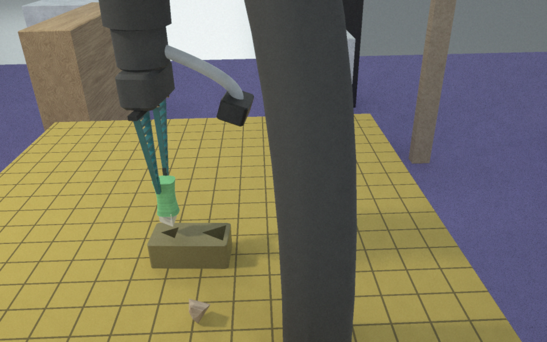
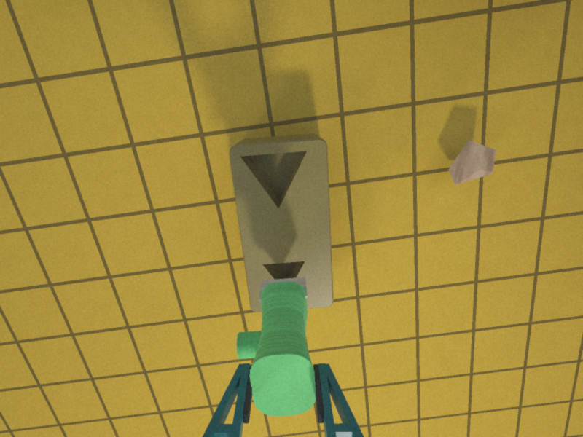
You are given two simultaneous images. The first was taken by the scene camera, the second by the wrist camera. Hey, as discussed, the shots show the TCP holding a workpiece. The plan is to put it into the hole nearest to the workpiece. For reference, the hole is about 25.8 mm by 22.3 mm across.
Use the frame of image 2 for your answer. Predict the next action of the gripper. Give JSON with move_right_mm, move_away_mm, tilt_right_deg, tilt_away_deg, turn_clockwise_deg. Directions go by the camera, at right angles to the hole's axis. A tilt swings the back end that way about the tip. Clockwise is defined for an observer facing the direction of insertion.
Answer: {"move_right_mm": 0.0, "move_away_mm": 0.0, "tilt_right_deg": 0, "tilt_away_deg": 0, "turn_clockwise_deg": 0}
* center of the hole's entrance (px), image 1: (171, 232)
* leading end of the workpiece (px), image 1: (169, 221)
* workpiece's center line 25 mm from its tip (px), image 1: (167, 206)
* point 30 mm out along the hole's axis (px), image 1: (168, 214)
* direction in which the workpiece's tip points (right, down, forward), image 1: [0.02, 0.89, 0.46]
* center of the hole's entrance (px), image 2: (284, 273)
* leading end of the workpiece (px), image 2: (284, 289)
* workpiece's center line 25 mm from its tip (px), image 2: (284, 317)
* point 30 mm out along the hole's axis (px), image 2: (284, 302)
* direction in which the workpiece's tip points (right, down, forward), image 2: [-0.02, -0.32, 0.95]
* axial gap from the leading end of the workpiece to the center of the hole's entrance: 17.3 mm
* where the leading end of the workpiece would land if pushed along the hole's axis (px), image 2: (284, 273)
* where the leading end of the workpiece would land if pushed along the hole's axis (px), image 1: (171, 232)
